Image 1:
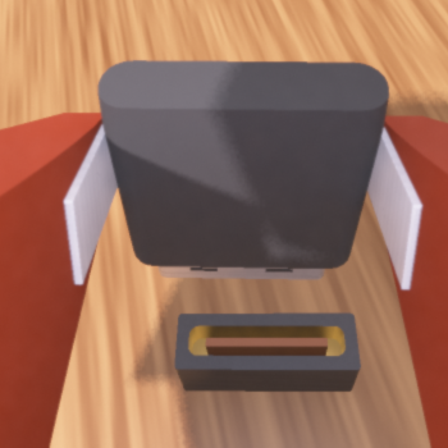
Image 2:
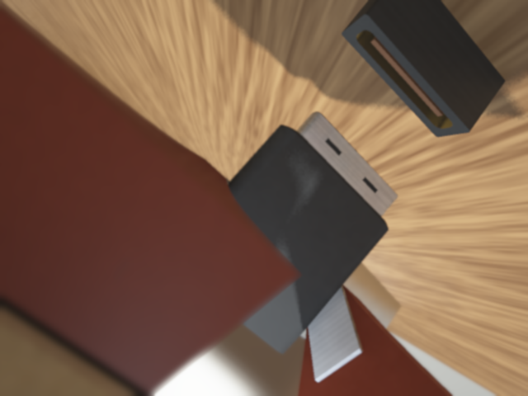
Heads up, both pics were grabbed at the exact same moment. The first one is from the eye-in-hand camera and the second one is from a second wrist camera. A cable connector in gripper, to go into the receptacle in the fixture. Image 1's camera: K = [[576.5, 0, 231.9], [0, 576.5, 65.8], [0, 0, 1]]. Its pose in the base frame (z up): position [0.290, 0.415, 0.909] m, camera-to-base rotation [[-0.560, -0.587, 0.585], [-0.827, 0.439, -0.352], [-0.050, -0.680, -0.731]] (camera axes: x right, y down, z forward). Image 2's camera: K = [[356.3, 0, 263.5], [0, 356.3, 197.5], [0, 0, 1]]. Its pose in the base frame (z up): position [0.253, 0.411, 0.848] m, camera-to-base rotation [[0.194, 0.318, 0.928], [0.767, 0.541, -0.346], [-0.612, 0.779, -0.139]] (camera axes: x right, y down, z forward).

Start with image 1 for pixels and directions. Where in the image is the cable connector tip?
(241, 266)

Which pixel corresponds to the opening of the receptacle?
(266, 340)

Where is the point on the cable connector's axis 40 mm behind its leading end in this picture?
(242, 97)

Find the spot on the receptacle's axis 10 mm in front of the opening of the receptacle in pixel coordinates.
(265, 320)

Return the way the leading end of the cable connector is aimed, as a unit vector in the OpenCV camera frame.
[0.01, 0.73, 0.69]

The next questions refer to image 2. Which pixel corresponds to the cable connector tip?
(356, 155)

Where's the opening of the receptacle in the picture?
(405, 82)

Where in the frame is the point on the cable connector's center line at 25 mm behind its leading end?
(281, 242)

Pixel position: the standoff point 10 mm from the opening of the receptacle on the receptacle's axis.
(377, 119)

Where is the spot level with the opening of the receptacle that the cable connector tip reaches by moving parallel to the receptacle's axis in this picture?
(396, 102)

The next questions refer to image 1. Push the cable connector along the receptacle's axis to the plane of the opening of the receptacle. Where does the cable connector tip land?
(244, 302)

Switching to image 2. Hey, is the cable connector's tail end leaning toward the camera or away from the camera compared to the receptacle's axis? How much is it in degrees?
away, 2.7°

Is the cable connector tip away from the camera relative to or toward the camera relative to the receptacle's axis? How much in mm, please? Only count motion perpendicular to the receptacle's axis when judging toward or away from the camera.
away, 7.5 mm

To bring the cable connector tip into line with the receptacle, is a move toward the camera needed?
yes

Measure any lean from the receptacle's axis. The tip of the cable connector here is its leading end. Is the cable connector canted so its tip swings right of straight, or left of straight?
Right

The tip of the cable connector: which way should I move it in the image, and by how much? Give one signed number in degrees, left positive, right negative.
3.7°

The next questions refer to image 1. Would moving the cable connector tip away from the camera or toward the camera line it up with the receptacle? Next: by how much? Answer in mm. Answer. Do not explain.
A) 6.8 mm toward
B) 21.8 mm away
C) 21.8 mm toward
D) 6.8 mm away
A

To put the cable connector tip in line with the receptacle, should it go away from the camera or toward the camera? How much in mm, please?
toward, 6.8 mm
